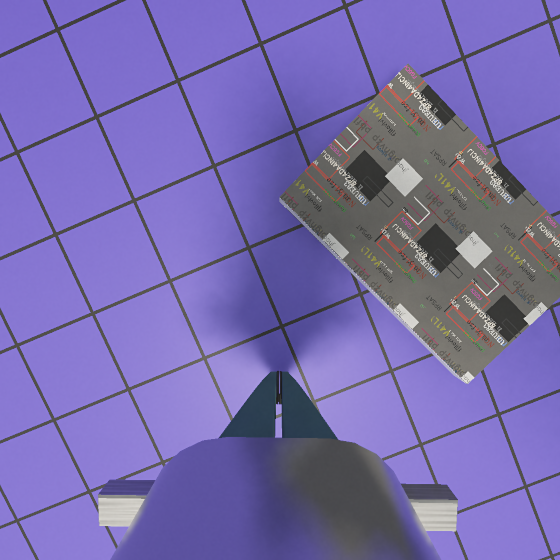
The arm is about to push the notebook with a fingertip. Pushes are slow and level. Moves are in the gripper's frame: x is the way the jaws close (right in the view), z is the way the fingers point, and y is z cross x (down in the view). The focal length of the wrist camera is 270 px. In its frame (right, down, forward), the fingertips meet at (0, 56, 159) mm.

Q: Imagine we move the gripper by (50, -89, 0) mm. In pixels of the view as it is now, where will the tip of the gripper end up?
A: (369, 222)

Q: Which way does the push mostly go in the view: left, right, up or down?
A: up

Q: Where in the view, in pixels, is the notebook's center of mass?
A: (432, 231)

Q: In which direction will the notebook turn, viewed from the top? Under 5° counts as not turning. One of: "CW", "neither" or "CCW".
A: CW
